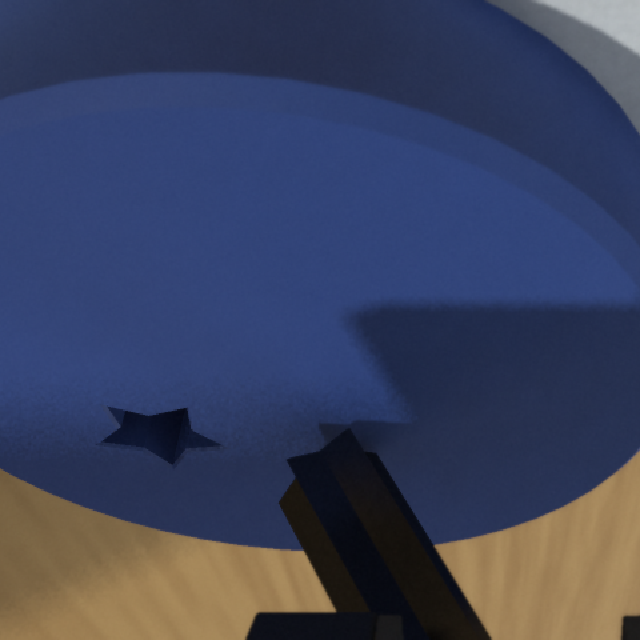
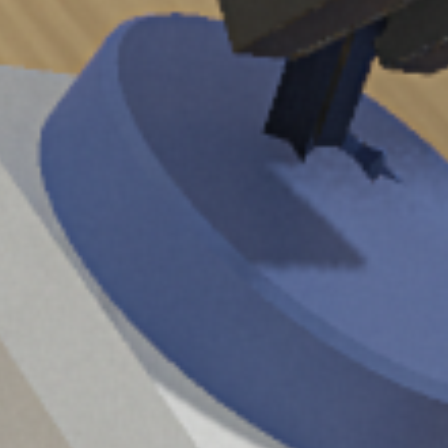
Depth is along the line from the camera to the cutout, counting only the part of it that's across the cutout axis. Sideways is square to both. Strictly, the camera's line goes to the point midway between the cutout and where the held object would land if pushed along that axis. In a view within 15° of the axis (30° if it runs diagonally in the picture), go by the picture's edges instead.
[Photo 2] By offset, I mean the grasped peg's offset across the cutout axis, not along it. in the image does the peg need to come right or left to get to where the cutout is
right

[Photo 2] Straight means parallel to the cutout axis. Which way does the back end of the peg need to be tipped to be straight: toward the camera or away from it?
The back end needs to be tipped away from the camera.

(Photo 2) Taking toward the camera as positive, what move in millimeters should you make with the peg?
-12.3 mm

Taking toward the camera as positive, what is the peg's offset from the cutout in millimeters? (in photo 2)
12.3 mm

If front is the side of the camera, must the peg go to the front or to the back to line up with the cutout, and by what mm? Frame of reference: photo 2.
To the back, 12.3 mm.

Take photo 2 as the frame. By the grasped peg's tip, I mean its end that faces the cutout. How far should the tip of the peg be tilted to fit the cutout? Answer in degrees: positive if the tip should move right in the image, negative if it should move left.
-12.1°

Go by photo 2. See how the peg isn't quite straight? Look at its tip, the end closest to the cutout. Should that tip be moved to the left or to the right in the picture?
Left

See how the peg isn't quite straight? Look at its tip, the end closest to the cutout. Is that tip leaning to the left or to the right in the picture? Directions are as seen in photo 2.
Right

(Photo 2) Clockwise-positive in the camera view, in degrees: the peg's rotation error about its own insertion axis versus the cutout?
-2.9°
